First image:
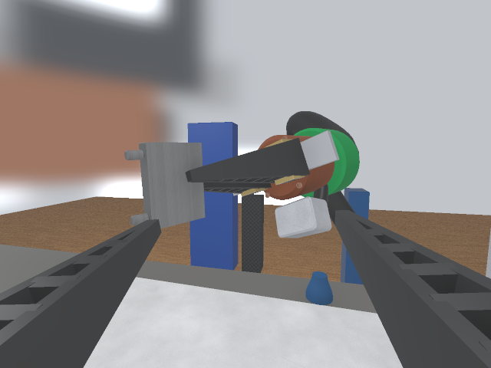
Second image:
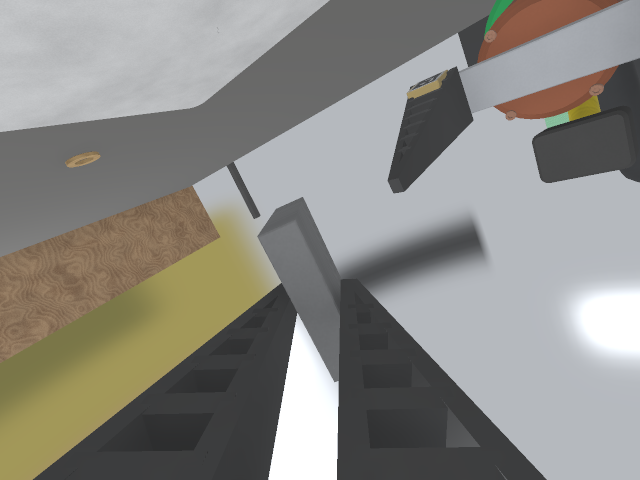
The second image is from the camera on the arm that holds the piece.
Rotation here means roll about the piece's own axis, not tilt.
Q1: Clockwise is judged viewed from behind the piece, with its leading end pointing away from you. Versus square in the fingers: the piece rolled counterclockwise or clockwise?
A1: counterclockwise

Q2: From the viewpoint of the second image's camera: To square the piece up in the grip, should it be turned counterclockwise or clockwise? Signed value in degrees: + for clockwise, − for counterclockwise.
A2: 20

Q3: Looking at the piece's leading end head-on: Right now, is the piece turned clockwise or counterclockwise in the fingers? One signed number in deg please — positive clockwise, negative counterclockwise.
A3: 20

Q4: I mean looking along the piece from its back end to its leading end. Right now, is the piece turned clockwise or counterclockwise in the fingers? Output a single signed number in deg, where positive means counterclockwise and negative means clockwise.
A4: 20
